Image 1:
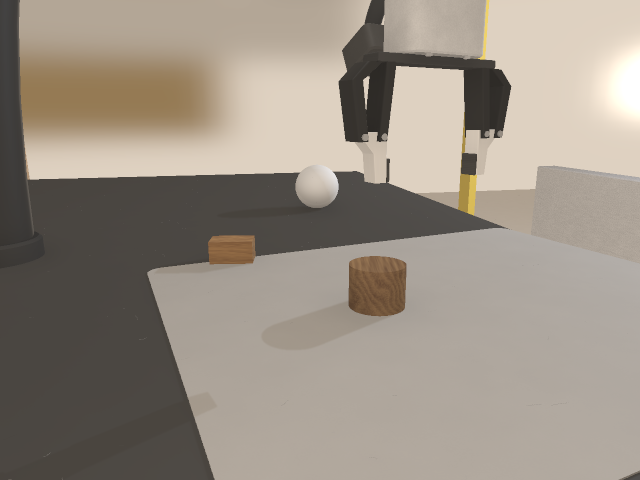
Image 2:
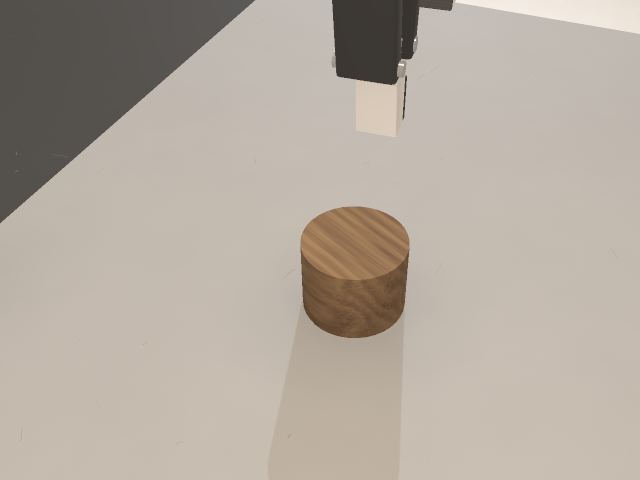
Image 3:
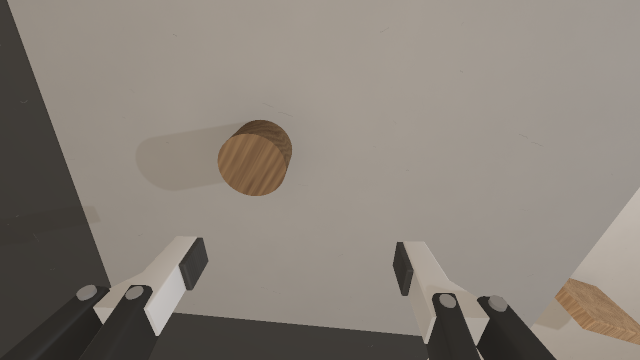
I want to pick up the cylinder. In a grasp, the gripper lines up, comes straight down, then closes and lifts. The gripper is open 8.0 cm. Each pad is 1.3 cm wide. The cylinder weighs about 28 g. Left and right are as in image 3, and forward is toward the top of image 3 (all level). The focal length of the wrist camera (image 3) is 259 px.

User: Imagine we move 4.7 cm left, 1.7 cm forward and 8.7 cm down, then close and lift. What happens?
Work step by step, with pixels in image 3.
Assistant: Open fingertips: [186, 143] and [300, 144]
Their height above the table: 0.8 cm
Way in: clear.
The fingers overlap it by 2.5 cm from their tips.
Width at the pads: 4.2 cm
Once gripped, the pads press on it about 5° from head-on.
Weight: about 28 g
Center of mass: [258, 156], 0.6 cm horizontally from the middle of where it's gripped
The pads can hold that.
Answer: It's held firmly, and lifts cleanly.

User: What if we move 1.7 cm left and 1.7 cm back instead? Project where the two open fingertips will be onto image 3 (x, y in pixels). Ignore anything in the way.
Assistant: [177, 277] and [352, 281]

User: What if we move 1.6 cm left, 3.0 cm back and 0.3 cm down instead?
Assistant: [188, 290] and [351, 295]

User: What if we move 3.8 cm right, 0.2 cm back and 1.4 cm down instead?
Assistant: [299, 233] and [468, 237]

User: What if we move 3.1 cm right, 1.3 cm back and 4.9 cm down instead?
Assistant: [293, 210] and [424, 212]

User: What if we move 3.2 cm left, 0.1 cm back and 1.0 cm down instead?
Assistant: [147, 234] and [319, 238]

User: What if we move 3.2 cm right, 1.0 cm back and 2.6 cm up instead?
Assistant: [271, 323] and [499, 329]

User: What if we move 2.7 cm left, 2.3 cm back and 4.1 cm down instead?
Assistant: [197, 230] and [328, 233]

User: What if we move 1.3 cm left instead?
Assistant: [175, 248] and [362, 252]
